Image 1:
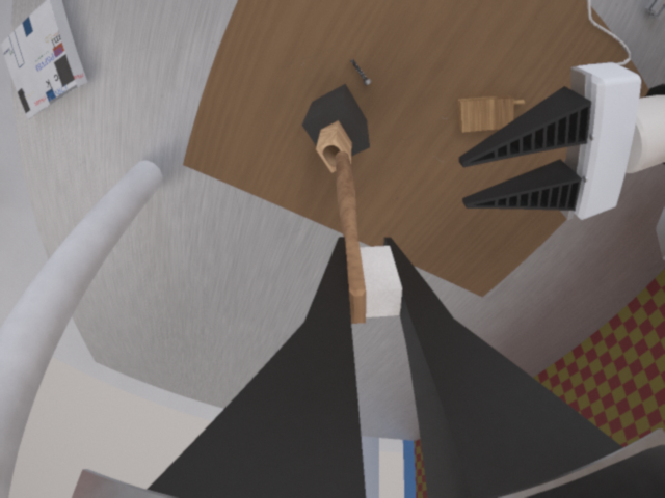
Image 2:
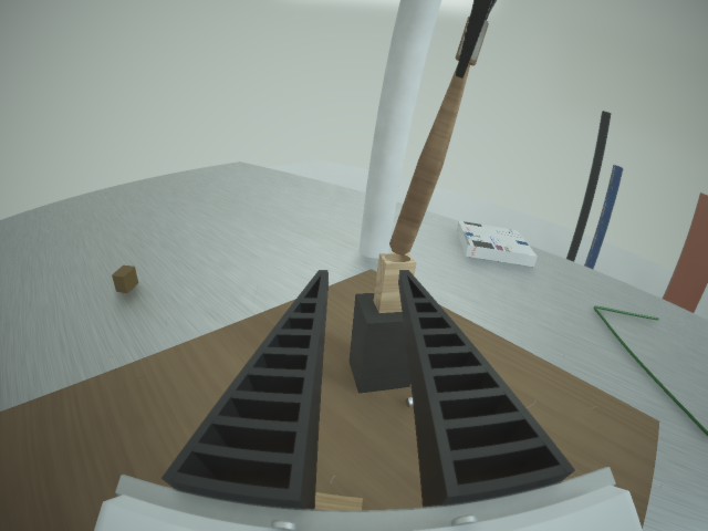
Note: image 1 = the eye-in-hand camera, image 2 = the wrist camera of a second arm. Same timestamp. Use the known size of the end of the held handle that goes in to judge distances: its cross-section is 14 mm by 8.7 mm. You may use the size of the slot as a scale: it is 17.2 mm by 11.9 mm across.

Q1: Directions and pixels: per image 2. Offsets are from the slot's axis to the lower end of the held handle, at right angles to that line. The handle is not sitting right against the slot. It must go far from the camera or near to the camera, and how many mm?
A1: Far from the camera, by 5.9 mm.

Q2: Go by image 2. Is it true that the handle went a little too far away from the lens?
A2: No

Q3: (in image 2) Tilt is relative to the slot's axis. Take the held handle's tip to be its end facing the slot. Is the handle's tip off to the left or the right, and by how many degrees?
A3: The left, 11°

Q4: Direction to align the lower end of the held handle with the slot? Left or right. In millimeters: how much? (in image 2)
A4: right, 0.4 mm

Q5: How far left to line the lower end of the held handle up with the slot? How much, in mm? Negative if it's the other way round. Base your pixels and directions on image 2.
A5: -0.4

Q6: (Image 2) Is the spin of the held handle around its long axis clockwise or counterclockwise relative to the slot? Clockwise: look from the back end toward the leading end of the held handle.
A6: clockwise

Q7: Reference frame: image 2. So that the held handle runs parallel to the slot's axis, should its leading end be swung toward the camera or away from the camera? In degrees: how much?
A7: toward, 5°
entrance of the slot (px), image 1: [333, 156]
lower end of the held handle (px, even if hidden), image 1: [342, 160]
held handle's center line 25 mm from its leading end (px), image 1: [343, 171]
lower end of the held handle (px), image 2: [398, 252]
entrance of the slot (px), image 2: [397, 257]
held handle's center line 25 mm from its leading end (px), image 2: [411, 216]
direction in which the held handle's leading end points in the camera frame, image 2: [-0.25, 0.81, 0.54]
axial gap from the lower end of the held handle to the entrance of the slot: 6.6 mm
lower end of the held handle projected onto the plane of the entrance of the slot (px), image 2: [396, 261]
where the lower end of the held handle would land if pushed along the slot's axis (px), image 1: [342, 155]

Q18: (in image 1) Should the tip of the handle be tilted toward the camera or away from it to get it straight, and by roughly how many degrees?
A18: Toward the camera, 12°

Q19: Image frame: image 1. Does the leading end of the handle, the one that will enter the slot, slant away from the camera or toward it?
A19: away
